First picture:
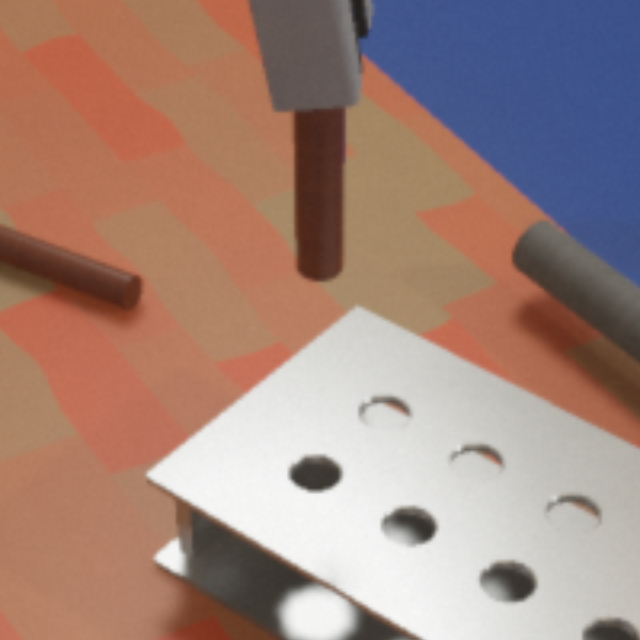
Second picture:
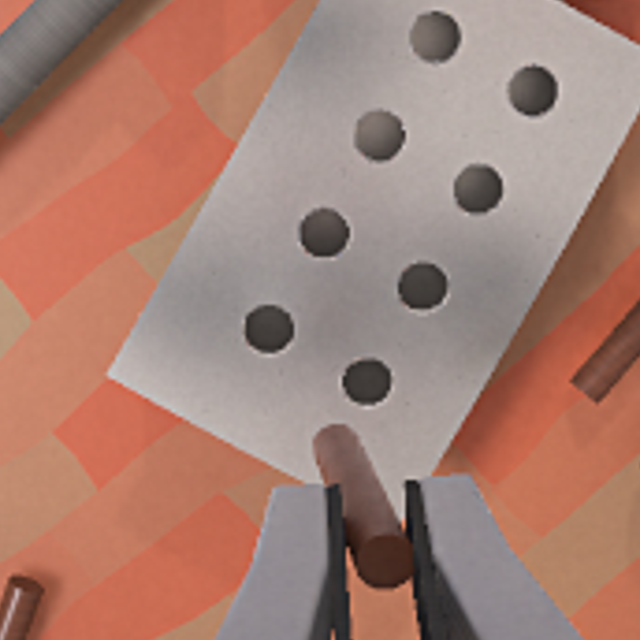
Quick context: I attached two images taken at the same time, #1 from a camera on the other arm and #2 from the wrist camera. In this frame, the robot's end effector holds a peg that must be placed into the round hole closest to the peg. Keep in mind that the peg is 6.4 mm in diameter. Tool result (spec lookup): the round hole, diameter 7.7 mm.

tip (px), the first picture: (319, 265)
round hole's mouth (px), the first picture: (315, 473)
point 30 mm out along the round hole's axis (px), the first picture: (317, 309)
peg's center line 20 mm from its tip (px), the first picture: (319, 141)
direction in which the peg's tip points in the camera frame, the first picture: [-0.03, 0.56, 0.83]
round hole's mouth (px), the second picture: (367, 382)
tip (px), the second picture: (336, 446)
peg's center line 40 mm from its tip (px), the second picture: (380, 548)
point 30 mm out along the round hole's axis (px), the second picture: (377, 435)
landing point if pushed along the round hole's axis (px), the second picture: (331, 387)
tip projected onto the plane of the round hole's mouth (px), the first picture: (316, 447)

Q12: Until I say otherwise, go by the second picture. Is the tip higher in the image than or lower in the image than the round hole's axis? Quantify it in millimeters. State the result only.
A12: lower, 1 mm

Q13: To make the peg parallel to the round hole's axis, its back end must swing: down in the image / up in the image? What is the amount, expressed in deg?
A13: 0°

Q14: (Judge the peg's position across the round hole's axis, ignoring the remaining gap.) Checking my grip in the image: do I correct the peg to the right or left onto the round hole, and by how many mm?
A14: Right, 5 mm

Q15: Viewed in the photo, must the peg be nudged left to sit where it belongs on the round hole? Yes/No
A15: No

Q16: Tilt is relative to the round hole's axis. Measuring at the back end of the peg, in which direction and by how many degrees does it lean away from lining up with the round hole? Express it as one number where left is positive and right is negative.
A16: -5°

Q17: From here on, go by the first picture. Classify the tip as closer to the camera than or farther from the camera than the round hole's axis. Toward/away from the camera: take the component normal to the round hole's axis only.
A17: farther

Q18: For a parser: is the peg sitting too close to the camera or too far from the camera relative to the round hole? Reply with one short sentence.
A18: It is too far from the camera.
